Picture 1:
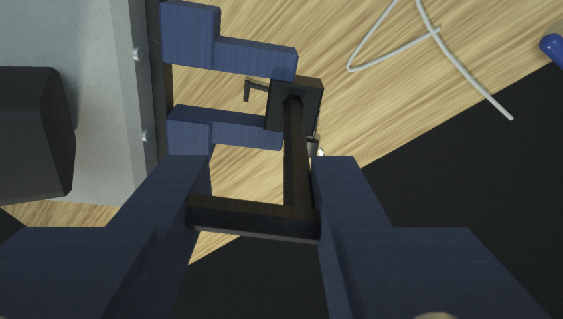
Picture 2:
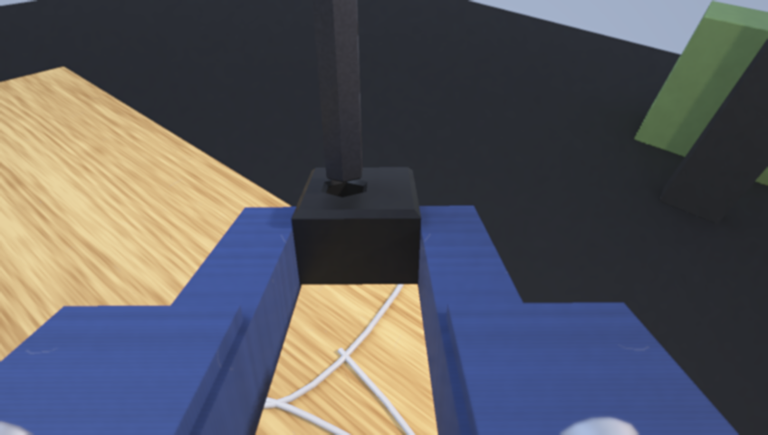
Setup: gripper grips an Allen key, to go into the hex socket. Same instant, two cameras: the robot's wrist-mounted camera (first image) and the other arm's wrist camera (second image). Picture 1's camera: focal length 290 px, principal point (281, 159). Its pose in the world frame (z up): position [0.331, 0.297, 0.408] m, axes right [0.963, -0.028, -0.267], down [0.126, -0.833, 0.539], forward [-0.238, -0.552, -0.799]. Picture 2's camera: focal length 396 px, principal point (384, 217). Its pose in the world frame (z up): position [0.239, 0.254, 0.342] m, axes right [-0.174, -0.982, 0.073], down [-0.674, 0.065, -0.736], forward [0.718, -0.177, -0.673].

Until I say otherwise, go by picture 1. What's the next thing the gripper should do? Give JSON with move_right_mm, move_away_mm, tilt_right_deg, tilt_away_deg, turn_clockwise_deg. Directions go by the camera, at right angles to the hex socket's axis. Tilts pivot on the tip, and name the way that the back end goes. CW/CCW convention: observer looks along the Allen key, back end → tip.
{"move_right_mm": 0.0, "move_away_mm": -0.1, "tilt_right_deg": 0, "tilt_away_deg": 0, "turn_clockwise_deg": 0}
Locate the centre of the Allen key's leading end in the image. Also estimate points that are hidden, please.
(293, 107)
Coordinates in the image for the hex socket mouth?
(293, 104)
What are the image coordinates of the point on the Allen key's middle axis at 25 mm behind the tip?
(294, 133)
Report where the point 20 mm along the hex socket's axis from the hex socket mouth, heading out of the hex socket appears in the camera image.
(294, 124)
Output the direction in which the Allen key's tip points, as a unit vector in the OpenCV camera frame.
[0.01, -0.53, 0.85]
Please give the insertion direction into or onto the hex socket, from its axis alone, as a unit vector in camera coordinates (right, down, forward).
[0.01, -0.53, 0.85]
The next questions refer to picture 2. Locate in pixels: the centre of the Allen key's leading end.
(345, 175)
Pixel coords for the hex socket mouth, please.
(344, 186)
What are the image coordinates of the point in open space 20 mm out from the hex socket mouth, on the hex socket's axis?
(339, 84)
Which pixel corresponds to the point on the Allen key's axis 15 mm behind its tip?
(340, 99)
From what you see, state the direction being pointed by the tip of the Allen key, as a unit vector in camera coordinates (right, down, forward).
[0.00, 0.88, 0.47]
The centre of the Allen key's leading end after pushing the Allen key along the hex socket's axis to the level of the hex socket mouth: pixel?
(345, 186)
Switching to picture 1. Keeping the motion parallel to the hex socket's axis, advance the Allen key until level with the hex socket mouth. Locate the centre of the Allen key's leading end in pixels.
(293, 105)
